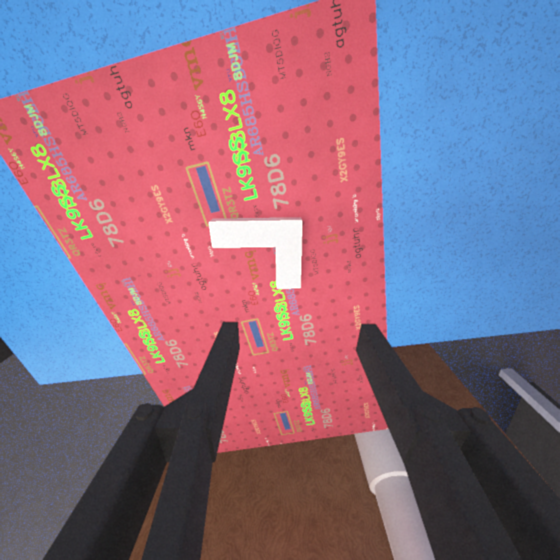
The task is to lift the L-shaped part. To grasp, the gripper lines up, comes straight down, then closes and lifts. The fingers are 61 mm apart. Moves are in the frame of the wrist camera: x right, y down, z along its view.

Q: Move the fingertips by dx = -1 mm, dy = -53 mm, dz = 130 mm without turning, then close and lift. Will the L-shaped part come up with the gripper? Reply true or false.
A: true
